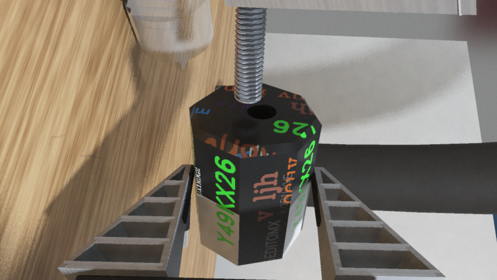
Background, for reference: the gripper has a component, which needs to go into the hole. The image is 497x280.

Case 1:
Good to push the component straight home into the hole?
Not yet. Move the component 5.3 mm to the right and 0.7 mm further from the camera. Then slide it straight in.

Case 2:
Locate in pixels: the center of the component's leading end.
[247, 97]

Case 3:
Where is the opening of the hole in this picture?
[261, 111]

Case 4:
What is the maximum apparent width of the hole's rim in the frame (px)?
30 px

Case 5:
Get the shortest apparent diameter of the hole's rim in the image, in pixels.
16 px

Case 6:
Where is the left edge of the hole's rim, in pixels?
[246, 110]

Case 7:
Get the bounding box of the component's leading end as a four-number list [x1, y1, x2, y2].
[234, 90, 261, 104]

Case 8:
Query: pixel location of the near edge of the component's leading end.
[247, 104]

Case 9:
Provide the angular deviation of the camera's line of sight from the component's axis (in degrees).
61 degrees

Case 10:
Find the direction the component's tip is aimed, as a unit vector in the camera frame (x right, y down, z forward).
[-0.03, 0.80, 0.59]

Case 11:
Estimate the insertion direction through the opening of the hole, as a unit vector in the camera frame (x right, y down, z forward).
[-0.03, 0.80, 0.59]

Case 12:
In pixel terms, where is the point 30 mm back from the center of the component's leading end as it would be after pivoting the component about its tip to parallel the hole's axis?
[251, 12]

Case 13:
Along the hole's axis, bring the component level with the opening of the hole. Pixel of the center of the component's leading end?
[247, 111]
